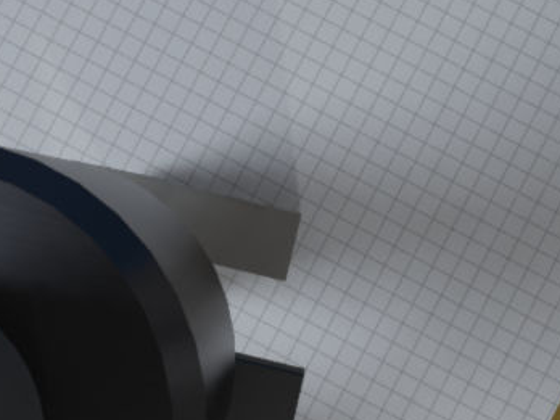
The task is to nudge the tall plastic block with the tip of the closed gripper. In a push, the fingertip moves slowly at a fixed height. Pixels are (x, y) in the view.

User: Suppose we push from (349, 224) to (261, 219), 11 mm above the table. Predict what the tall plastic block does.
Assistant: It slides along with almost no turn.
